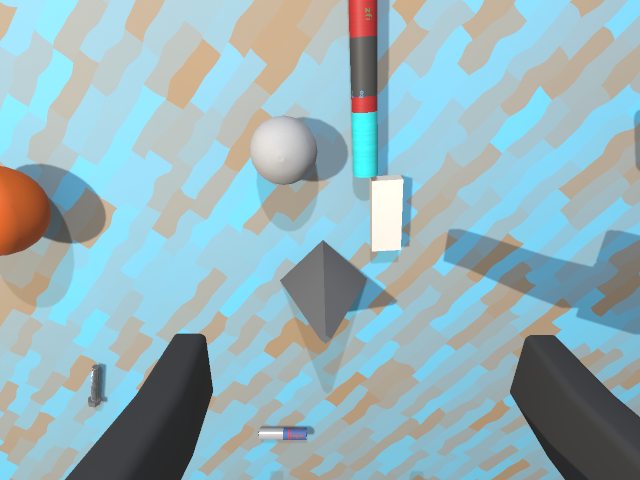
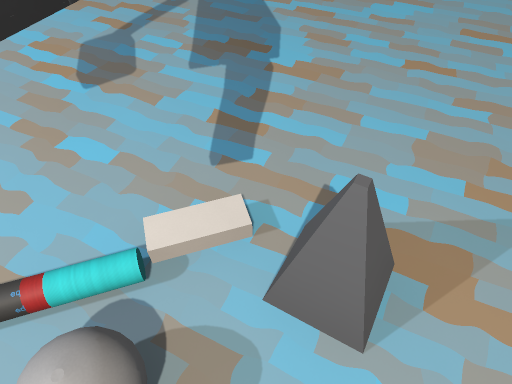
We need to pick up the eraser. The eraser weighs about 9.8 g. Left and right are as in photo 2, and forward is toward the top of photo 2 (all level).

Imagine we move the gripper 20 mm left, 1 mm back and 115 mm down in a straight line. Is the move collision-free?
Yes.
